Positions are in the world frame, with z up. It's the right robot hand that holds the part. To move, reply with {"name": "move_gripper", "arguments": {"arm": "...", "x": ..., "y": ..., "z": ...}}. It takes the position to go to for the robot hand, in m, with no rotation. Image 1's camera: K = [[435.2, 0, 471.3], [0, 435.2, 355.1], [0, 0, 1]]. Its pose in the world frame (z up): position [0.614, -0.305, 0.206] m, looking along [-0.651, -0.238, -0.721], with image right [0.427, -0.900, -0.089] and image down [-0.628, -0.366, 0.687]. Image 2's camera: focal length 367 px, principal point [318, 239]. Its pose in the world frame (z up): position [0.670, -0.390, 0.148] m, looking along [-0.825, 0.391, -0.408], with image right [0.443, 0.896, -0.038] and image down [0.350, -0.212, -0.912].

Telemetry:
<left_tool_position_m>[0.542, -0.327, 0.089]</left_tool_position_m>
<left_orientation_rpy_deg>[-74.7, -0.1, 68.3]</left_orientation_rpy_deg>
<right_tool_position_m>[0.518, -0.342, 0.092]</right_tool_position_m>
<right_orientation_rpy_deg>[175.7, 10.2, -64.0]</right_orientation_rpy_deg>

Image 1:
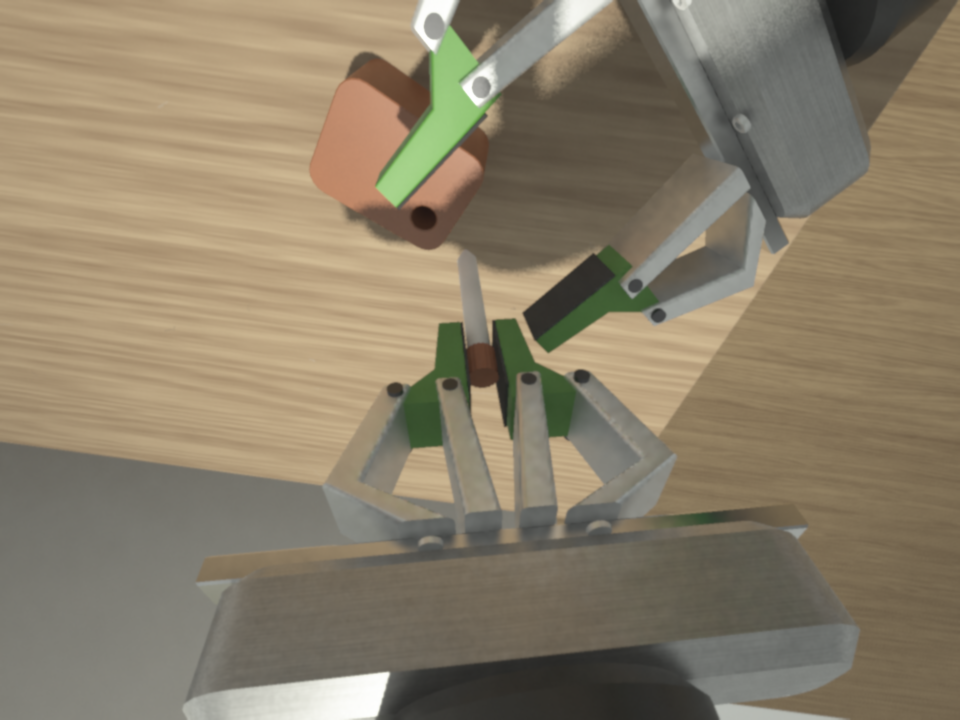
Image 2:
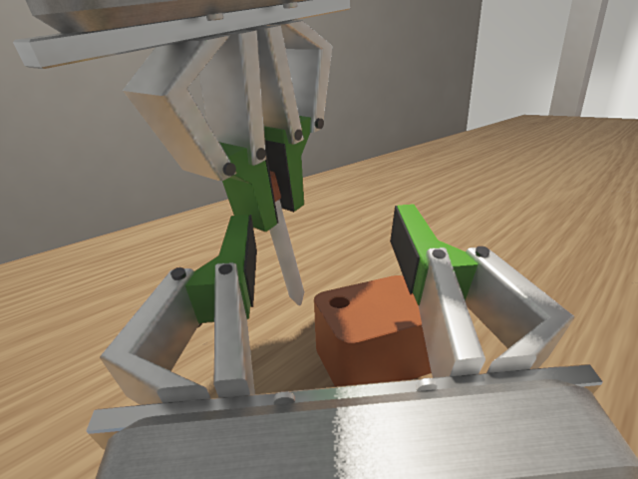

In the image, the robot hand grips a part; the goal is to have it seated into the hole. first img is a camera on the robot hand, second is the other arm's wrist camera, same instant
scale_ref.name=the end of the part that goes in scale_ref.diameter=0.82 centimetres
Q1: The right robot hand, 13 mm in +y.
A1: {"name": "move_gripper", "arguments": {"arm": "right", "x": 0.518, "y": -0.329, "z": 0.092}}

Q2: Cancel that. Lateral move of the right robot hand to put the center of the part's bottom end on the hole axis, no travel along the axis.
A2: {"name": "move_gripper", "arguments": {"arm": "right", "x": 0.522, "y": -0.320, "z": 0.092}}
